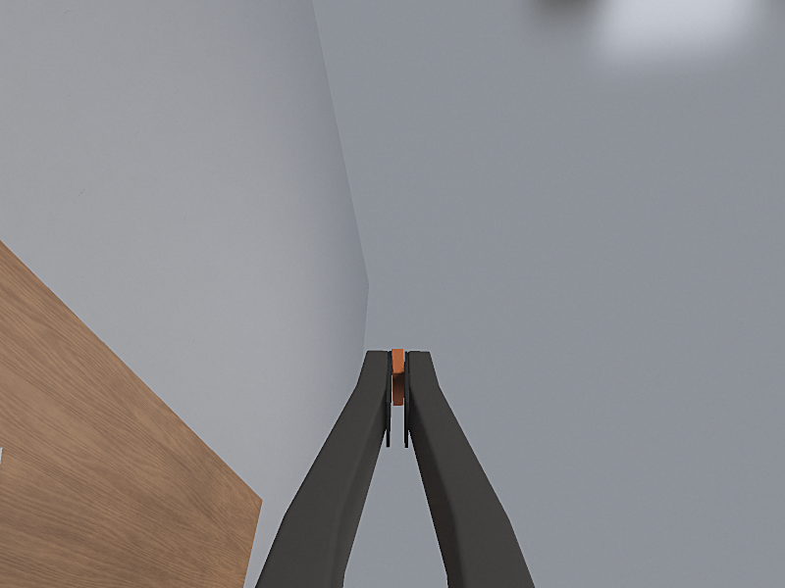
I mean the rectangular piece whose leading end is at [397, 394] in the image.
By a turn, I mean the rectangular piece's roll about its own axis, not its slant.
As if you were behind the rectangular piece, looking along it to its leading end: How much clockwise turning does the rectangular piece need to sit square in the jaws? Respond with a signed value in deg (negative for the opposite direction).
3.7
